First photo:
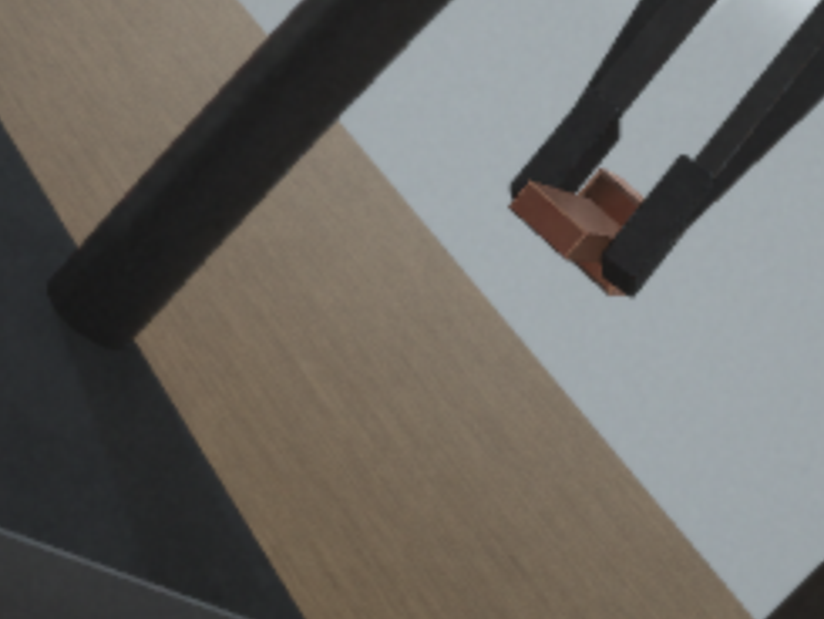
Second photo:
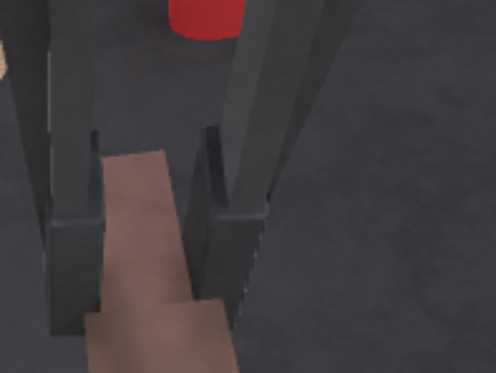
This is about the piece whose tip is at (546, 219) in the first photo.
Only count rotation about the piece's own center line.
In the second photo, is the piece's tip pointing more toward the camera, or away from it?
Away
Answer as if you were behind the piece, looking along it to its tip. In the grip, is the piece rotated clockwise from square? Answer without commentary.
No
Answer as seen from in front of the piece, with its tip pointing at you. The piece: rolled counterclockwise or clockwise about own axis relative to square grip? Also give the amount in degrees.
Clockwise, 5.3 degrees
